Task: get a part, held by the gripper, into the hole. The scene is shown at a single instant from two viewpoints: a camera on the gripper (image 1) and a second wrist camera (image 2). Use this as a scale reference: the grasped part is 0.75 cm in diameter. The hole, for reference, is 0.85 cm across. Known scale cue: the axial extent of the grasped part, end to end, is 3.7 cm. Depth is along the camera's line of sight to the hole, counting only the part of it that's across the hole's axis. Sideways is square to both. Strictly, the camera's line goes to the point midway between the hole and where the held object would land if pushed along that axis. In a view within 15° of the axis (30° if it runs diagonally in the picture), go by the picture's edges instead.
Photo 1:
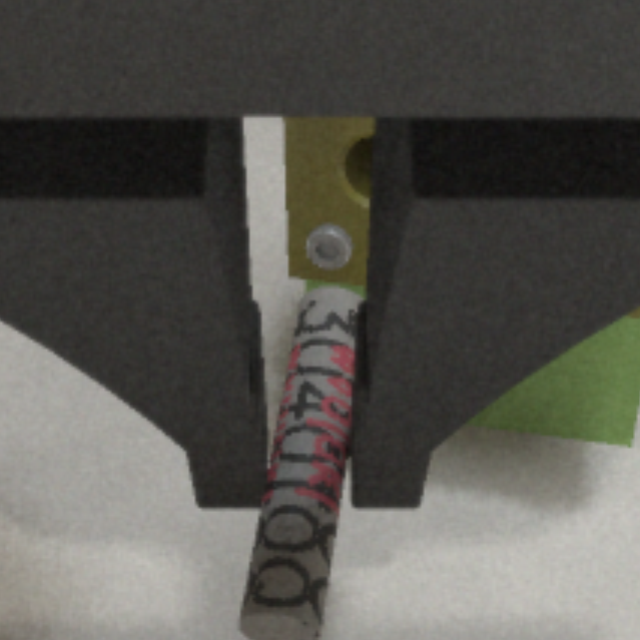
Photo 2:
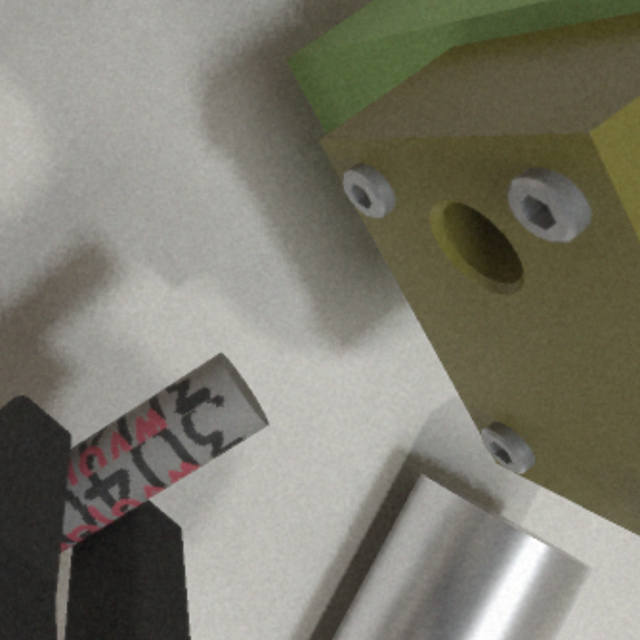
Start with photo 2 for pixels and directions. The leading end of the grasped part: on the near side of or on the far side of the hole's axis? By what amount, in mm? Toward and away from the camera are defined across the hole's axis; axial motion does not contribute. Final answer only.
3.8 mm to the far side

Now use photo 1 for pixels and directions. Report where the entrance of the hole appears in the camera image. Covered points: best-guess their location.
[378, 172]

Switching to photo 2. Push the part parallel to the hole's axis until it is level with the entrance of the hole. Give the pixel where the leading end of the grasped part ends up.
[441, 243]

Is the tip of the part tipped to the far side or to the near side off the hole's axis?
near side

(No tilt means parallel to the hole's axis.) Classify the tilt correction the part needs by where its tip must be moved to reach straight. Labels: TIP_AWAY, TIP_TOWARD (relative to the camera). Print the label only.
TIP_AWAY

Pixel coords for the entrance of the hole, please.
[474, 247]

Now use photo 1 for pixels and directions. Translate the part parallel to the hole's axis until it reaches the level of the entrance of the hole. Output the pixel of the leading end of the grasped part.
[378, 204]

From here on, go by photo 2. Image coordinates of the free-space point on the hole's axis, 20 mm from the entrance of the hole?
[294, 381]

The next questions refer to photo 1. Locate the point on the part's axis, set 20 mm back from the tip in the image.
[307, 469]

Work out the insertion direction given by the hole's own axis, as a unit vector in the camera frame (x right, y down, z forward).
[0.24, -0.62, 0.75]

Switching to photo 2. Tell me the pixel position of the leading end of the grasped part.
[244, 388]

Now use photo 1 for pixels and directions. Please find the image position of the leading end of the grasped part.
[334, 309]

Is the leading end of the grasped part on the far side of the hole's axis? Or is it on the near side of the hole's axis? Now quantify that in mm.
4.0 mm to the far side

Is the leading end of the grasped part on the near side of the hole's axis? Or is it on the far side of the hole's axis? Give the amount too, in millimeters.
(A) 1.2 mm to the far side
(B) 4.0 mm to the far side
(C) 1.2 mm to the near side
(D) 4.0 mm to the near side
B
